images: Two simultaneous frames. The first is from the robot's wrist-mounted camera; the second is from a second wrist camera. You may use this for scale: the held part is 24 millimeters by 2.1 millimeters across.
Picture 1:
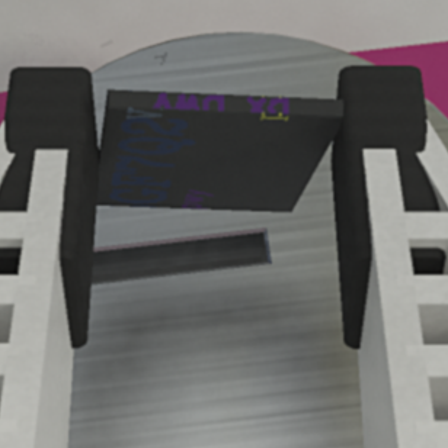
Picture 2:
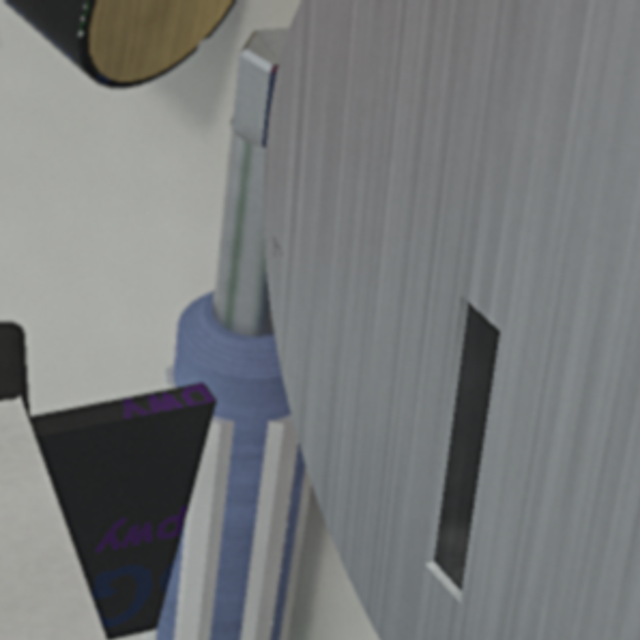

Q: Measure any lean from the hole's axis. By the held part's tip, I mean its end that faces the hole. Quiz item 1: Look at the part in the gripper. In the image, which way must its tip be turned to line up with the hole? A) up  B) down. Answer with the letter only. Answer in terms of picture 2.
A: A
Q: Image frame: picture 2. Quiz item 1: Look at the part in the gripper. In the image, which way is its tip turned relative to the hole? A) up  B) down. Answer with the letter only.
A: B
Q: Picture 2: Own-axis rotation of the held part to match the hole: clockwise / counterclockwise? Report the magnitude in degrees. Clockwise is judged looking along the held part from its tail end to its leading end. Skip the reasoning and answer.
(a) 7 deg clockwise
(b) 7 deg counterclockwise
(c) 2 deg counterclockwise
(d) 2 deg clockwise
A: b
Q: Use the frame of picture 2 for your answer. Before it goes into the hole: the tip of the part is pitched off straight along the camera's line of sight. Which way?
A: Away from the lens
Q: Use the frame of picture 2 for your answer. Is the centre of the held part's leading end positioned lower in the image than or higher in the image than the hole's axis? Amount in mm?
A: Higher, 2 mm
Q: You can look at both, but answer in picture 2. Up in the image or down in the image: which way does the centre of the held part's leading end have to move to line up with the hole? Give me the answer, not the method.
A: Down
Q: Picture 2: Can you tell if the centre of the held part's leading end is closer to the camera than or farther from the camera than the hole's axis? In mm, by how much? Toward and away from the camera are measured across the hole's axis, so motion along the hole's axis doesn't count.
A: Closer, 2 mm
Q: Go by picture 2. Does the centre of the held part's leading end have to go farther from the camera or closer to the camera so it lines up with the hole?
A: Farther
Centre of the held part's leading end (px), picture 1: x=193, y=201
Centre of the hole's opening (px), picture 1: x=170, y=257
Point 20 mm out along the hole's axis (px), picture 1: x=166, y=214
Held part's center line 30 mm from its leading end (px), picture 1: x=224, y=110
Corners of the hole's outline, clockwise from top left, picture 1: x=74, y=252, x=264, y=230, x=268, y=261, x=77, y=283
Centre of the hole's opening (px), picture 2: x=460, y=455
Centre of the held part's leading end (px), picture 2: x=181, y=511
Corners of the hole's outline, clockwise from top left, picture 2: x=463, y=302, x=496, y=333, x=457, y=595, x=428, y=563
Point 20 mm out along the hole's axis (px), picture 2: x=232, y=527
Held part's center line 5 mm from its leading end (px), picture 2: x=121, y=524
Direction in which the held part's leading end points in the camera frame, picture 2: [0.94, -0.20, 0.29]
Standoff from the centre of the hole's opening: 24 mm
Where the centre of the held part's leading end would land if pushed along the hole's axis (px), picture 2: x=466, y=421
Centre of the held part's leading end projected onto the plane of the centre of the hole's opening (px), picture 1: x=195, y=255
